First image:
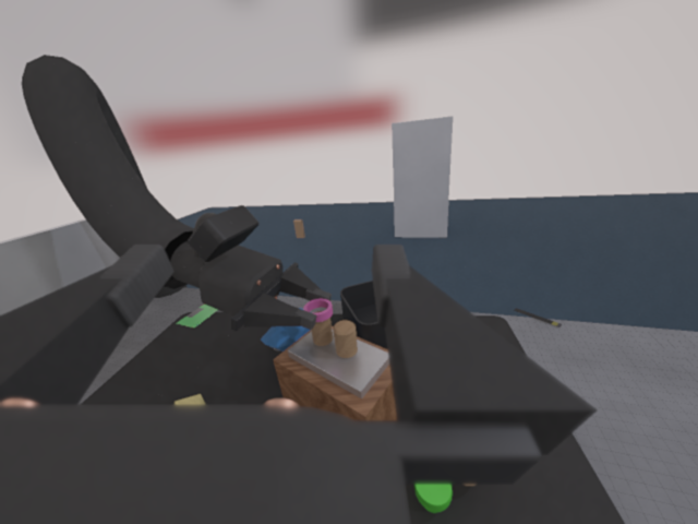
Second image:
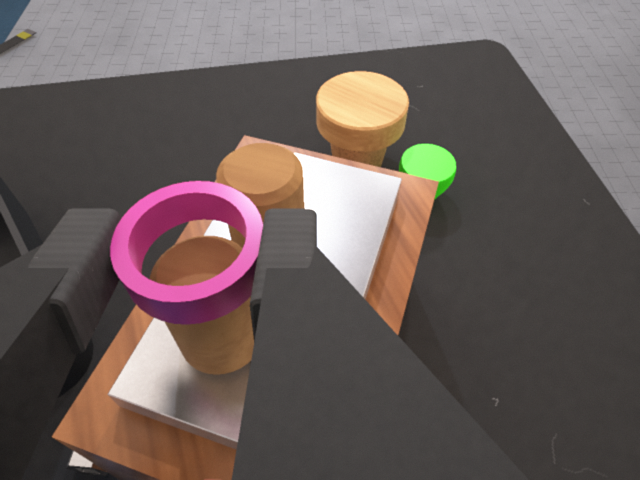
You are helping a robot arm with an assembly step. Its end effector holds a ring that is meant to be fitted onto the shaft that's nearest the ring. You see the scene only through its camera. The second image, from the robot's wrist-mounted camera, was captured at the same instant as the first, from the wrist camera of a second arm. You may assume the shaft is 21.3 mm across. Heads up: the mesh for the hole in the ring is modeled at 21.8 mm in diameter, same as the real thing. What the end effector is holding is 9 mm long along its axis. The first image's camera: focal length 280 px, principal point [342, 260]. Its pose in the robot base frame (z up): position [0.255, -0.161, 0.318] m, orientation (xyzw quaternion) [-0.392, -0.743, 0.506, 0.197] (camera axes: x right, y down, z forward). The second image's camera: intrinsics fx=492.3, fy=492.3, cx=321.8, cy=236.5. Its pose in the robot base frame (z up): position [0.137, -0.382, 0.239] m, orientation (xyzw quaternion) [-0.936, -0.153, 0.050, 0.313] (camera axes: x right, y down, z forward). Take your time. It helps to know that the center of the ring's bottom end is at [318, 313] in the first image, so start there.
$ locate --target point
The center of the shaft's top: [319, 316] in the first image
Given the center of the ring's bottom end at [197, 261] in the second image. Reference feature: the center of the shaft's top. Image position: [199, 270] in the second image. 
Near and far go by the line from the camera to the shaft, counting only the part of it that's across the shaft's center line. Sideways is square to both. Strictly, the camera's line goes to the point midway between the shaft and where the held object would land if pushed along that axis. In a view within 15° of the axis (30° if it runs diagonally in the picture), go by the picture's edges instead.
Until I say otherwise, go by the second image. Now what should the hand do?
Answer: It's lined up and straight, so push it straight on.
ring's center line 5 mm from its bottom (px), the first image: [318, 309]
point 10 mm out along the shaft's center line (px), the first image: [317, 307]
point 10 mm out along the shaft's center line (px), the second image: [188, 241]
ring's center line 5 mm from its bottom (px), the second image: [192, 247]
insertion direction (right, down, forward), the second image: [0.00, 0.60, 0.80]
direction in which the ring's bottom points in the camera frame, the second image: [-0.01, 0.60, 0.80]
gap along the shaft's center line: 3.0 mm
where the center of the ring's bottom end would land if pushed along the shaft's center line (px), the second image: [200, 270]
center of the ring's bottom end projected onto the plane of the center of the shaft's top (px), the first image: [319, 316]
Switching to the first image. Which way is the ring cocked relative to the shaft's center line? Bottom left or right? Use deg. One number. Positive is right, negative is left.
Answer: 0
